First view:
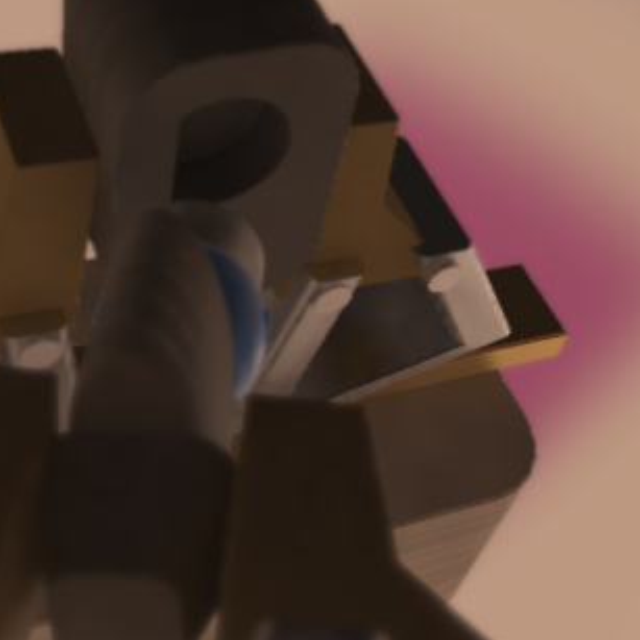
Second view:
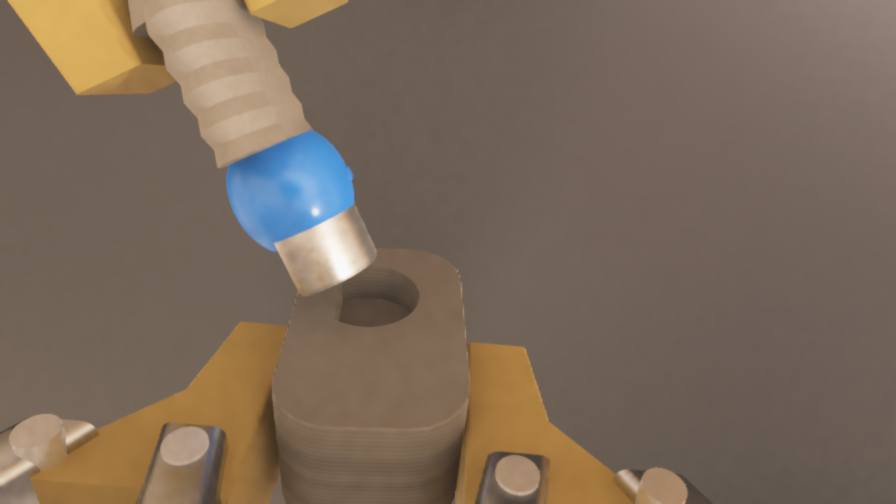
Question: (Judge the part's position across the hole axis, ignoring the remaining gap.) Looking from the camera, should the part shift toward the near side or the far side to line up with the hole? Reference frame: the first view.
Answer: Near side
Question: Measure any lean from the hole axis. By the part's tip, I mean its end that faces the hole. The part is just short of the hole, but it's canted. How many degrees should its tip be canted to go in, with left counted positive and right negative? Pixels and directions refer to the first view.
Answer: +18°
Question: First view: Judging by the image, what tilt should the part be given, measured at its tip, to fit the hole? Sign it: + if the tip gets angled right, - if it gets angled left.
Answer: -18°
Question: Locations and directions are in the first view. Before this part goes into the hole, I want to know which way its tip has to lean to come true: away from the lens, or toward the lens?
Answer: Toward the lens
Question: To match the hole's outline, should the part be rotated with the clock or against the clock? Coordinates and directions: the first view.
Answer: with
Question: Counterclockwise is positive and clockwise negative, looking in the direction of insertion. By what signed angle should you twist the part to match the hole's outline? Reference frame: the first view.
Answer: -6°
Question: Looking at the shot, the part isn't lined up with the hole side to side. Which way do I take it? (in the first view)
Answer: Right
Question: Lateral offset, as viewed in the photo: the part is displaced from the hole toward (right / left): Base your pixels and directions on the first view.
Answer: Left
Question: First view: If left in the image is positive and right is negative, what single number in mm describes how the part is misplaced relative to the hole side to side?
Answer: +6 mm
